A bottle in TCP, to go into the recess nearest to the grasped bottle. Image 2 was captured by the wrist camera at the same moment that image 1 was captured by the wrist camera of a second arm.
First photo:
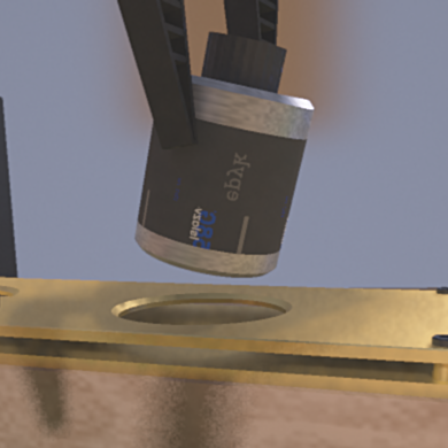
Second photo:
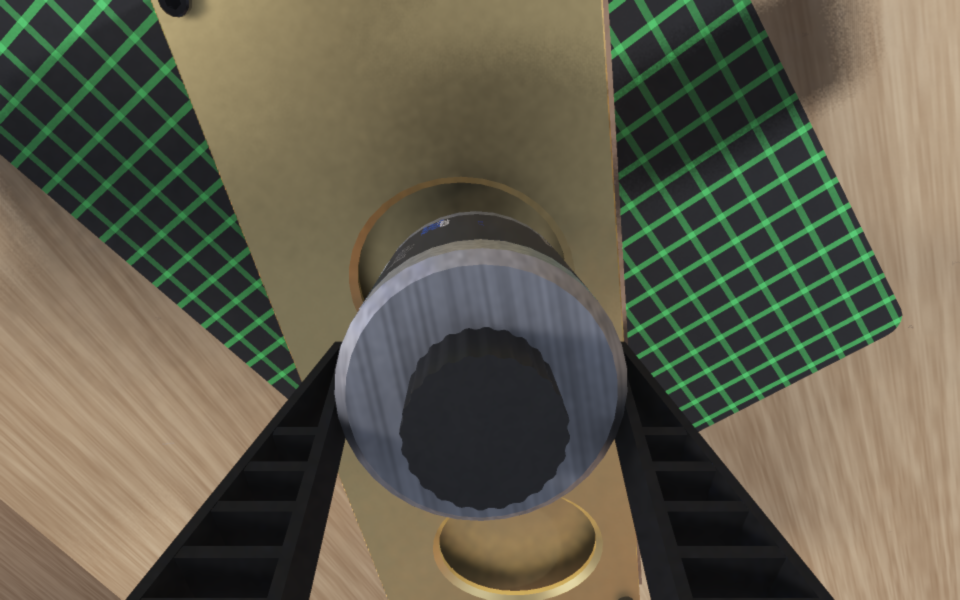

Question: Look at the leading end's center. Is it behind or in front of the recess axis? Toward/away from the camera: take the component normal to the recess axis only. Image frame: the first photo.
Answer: in front
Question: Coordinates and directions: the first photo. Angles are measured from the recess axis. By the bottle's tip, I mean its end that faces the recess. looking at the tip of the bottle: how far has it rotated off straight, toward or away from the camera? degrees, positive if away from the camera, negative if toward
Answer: +9°
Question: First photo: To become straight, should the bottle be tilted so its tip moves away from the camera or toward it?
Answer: It should be tilted so its tip moves toward the camera.
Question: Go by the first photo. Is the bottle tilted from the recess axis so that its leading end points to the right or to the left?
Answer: left
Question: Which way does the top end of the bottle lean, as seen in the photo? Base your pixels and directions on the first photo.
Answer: Right
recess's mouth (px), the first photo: (202, 306)
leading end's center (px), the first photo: (205, 255)
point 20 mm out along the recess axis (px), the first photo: (200, 246)
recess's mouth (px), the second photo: (462, 285)
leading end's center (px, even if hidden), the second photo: (475, 307)
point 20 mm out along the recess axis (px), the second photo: (459, 326)
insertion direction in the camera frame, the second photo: [0.00, -0.50, 0.87]
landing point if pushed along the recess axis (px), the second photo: (476, 273)
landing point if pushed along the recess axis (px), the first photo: (206, 309)
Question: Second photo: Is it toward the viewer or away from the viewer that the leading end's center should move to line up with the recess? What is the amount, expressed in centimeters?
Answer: 0.37 cm away
